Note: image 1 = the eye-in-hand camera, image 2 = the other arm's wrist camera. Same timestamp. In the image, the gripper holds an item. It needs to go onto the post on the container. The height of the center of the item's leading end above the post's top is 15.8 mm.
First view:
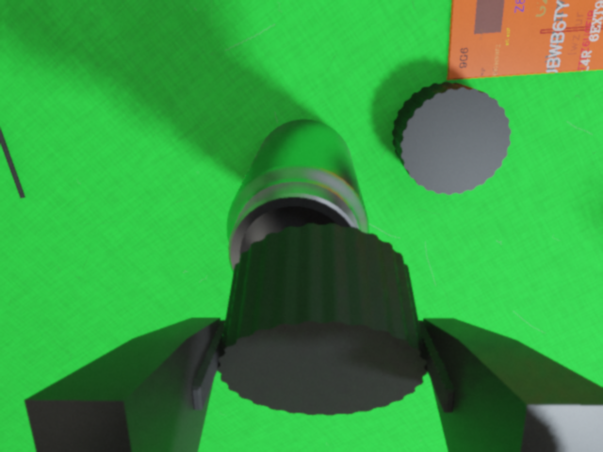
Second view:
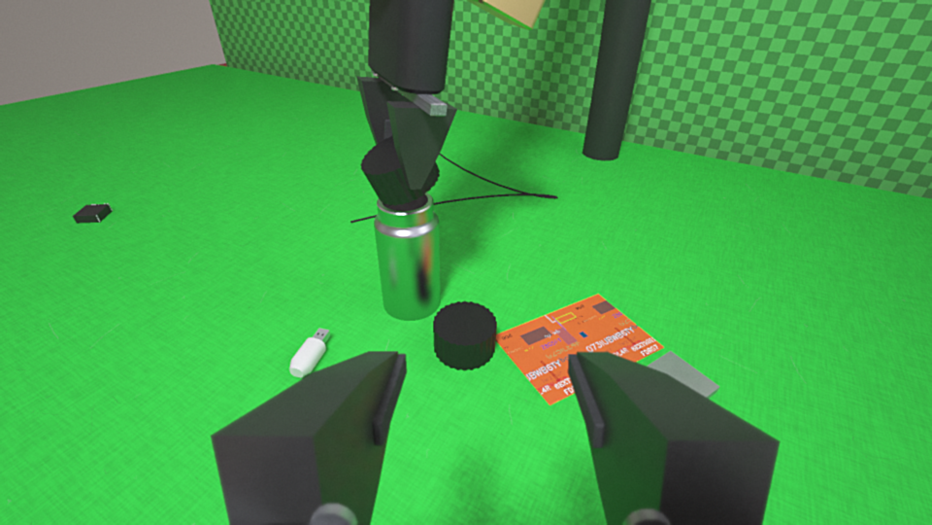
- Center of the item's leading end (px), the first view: (320, 284)
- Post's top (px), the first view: (295, 257)
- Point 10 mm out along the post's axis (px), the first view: (293, 275)
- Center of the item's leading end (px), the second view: (408, 182)
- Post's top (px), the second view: (405, 200)
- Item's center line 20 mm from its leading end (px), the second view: (395, 157)
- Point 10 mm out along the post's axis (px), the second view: (404, 186)
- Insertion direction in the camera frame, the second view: [-0.02, 0.82, 0.57]
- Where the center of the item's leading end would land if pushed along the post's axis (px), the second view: (409, 204)
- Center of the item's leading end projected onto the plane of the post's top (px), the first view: (320, 255)
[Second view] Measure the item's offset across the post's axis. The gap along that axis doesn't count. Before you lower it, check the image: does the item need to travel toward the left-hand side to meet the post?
Yes
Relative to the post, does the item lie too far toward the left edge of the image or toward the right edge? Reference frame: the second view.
It lies too far toward the right edge.
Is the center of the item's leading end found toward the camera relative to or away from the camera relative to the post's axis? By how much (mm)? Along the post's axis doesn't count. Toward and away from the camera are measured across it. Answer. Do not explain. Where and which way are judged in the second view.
Toward, 6.6 mm
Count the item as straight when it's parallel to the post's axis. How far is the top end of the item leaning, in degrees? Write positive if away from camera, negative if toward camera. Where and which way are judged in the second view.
-7.2°
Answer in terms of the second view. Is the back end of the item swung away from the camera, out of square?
No
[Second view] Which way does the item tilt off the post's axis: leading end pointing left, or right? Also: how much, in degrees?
Right, 20.8°
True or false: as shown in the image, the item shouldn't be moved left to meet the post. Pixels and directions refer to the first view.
False
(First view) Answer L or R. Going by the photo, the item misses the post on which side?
R
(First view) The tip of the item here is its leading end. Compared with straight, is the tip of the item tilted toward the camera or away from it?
The tip is tilted 21.9° toward the camera.
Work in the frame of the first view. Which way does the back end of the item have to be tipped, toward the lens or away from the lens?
Toward the lens
